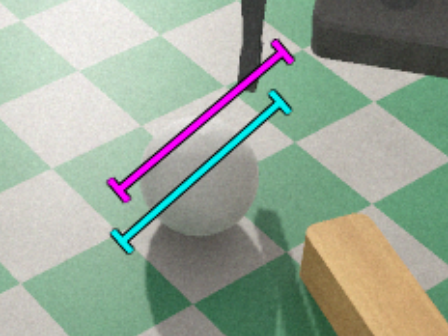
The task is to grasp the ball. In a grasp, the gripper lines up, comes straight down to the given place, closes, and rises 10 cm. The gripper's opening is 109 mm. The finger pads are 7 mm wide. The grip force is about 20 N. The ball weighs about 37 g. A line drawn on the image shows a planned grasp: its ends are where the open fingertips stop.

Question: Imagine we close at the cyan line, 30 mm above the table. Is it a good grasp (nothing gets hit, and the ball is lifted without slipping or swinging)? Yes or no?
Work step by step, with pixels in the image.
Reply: Open fingertips: (122, 241) and (280, 102)
Way in: clear.
The fingers overlap it by 19 mm from their tips.
Width at the pads: 46 mm
Once gripped, the pads press on it about 10° from head-on.
Weight: about 37 g
Center of mass: (199, 176), 2 mm horizontally from the middle of where it's gripped
The pads can hold that.
Answer: Yes
